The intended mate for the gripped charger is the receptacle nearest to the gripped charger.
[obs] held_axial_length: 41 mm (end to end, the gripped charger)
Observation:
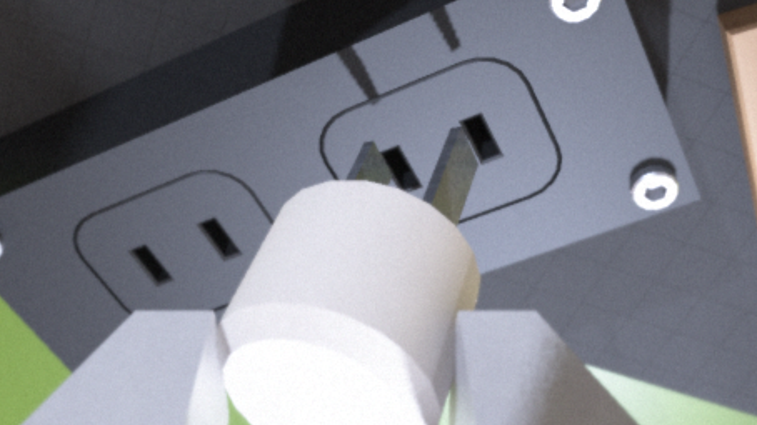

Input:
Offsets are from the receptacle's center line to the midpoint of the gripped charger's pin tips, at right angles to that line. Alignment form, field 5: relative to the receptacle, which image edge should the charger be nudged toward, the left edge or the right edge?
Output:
Right edge

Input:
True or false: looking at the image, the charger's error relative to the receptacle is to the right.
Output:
False

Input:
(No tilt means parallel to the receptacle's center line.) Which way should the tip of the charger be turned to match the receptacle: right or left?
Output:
Left

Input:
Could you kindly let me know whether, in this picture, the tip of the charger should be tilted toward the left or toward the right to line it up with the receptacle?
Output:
The tip should be tilted toward the left.

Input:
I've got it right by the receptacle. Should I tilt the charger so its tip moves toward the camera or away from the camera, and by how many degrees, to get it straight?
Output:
Tip away from the camera, 5°

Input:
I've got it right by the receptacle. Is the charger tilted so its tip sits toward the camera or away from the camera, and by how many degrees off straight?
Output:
Tip toward the camera, 5°

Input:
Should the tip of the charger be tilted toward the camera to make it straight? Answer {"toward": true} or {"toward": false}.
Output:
{"toward": false}

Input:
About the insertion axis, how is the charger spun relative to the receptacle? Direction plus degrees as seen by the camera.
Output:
CW 3°

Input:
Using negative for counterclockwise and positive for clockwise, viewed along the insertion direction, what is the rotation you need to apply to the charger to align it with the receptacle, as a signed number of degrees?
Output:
-3°

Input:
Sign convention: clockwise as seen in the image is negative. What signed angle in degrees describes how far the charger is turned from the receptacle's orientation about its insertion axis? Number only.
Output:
-3

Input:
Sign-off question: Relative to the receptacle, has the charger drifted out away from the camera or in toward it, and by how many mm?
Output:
In toward the camera, 7 mm
